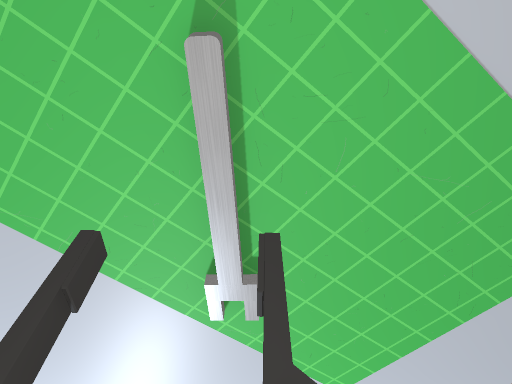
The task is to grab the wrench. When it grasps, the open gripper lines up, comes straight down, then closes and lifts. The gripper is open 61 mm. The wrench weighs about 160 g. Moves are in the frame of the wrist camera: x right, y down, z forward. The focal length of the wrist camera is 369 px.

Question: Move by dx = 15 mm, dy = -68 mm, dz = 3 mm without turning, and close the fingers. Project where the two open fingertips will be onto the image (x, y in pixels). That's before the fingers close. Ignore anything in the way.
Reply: (145, 73) and (297, 73)

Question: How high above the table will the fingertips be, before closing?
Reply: 4 mm

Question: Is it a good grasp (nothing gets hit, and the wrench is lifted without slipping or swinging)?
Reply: Yes.

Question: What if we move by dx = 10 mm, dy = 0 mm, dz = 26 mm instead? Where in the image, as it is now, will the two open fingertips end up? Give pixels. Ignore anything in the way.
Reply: (149, 235) and (281, 237)
